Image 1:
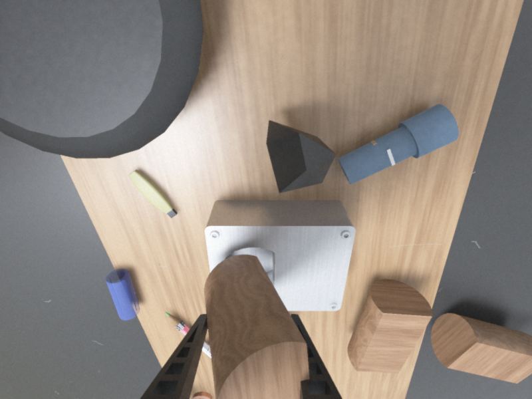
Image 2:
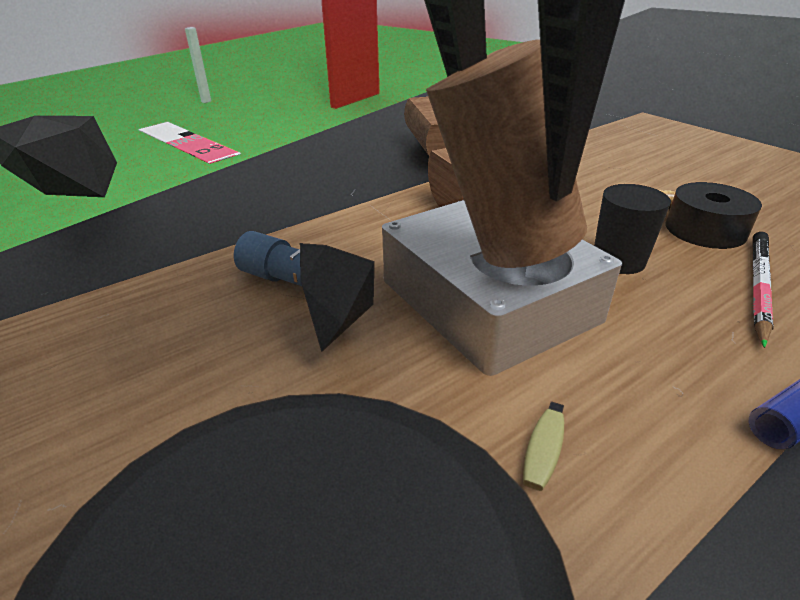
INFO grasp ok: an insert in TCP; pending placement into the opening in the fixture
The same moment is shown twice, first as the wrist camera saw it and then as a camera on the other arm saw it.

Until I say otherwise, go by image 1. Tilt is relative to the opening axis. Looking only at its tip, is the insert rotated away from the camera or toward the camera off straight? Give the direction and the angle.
Away from the camera, 16.4°
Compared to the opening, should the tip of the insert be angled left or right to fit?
Right.
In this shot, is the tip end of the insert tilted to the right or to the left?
It's tilted to the left.
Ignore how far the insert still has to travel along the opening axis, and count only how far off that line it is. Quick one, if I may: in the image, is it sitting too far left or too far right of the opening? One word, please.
left
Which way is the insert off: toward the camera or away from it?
Toward the camera, 2 mm.
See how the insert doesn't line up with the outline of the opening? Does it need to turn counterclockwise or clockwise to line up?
clockwise
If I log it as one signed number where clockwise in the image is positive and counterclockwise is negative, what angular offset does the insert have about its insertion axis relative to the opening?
-4.4°
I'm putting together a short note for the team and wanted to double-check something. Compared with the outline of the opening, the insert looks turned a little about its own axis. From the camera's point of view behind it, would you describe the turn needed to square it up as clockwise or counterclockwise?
Clockwise
